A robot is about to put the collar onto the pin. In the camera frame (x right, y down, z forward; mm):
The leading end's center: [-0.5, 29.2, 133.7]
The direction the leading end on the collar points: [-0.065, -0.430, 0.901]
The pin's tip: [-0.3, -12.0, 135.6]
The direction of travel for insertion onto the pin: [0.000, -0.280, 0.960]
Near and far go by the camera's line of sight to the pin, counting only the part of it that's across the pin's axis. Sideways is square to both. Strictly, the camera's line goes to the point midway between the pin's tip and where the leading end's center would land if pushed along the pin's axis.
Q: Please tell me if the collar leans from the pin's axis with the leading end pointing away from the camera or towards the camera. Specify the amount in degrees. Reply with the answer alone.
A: 9 degrees towards
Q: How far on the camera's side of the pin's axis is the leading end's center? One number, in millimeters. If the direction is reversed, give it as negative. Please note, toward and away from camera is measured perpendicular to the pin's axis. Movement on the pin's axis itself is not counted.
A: -39.0
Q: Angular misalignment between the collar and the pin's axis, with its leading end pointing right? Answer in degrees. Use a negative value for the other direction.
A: -4
